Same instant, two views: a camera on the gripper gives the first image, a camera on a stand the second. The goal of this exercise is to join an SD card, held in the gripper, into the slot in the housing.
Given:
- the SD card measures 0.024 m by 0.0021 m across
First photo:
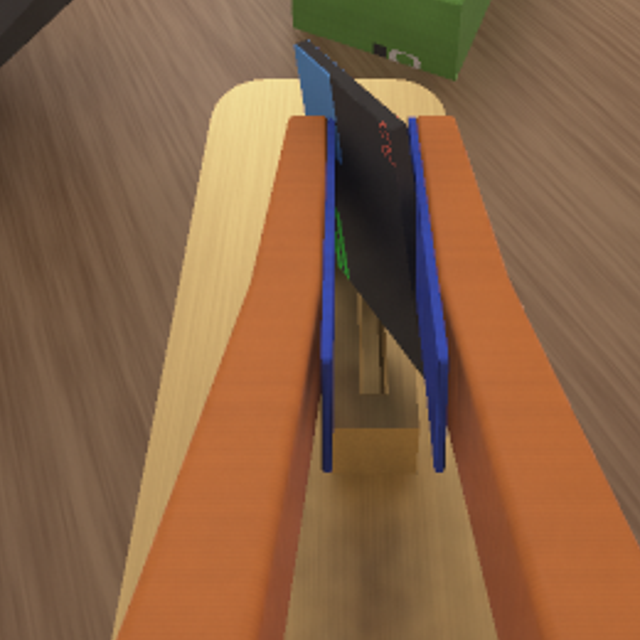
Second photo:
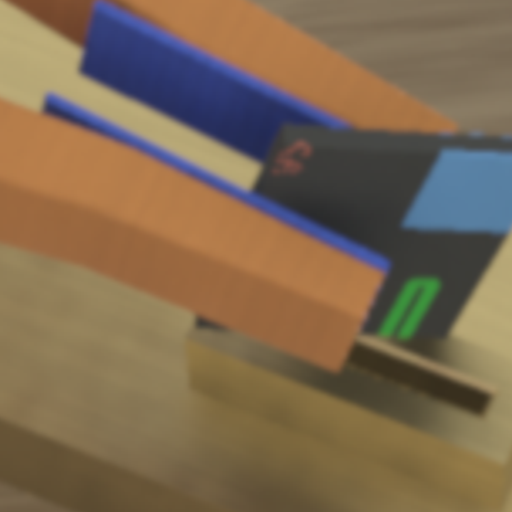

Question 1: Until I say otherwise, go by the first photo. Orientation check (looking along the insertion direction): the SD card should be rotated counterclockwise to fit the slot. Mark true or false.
False
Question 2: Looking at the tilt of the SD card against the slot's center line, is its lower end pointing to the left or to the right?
right
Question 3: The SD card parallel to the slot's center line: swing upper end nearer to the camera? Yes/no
yes
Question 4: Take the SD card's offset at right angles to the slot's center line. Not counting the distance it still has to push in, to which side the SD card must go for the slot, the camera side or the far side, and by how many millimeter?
To the far side, 4 mm.
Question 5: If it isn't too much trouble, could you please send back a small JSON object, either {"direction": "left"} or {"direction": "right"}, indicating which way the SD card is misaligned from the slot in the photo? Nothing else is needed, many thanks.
{"direction": "right"}
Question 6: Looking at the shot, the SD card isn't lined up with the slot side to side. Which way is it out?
Right
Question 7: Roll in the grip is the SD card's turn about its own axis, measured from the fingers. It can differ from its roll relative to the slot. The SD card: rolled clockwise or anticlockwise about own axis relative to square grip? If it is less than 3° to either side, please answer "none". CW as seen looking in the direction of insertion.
anticlockwise
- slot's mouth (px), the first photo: [371, 289]
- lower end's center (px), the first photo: [377, 304]
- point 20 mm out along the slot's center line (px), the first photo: [373, 187]
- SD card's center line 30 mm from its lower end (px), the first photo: [346, 93]
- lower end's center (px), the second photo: [320, 324]
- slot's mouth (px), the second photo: [365, 355]
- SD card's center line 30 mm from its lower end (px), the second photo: [413, 153]
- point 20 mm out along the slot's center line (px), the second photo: [365, 246]
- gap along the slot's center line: 4 mm
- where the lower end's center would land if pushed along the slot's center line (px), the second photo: [321, 344]
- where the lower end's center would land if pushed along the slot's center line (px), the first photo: [376, 322]
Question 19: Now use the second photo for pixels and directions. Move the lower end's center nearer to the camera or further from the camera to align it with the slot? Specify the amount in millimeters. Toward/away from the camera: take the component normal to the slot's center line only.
nearer, 1 mm
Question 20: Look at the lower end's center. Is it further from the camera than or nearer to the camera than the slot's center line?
further
